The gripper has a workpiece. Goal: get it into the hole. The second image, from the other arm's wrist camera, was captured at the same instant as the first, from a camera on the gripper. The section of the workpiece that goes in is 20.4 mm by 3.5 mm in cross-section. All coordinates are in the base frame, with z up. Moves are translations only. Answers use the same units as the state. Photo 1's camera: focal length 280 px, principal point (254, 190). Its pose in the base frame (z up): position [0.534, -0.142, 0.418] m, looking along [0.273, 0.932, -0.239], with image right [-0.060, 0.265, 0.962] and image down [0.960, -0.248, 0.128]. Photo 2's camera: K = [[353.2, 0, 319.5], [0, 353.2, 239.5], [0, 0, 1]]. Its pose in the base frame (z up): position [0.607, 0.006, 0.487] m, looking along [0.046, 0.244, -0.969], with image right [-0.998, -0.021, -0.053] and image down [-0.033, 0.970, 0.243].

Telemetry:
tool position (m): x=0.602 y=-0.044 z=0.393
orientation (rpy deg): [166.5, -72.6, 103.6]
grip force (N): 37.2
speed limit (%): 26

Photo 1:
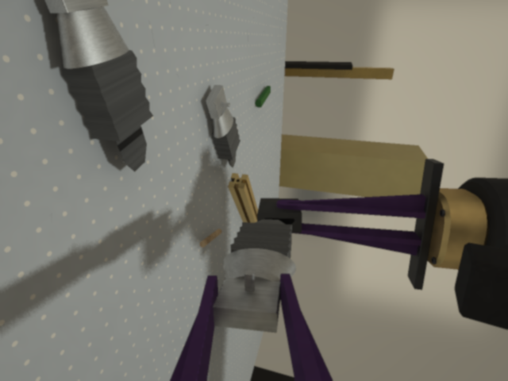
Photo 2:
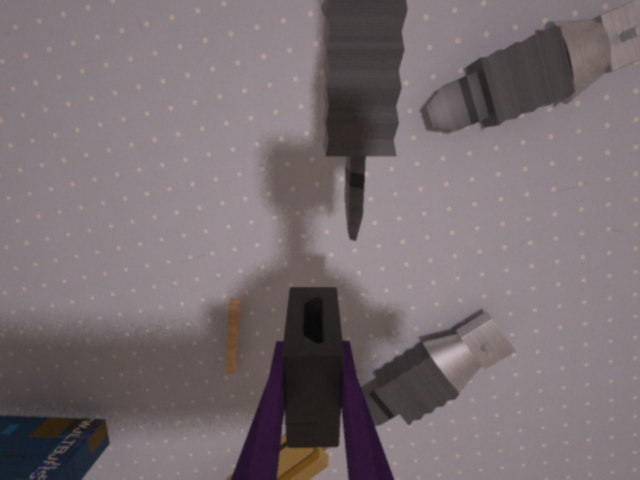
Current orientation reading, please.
[166.5, -72.6, 103.6]
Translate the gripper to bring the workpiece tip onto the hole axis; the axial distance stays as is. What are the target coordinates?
x=0.613 y=-0.043 z=0.399
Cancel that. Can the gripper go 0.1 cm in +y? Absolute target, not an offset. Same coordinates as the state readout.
x=0.602 y=-0.043 z=0.393
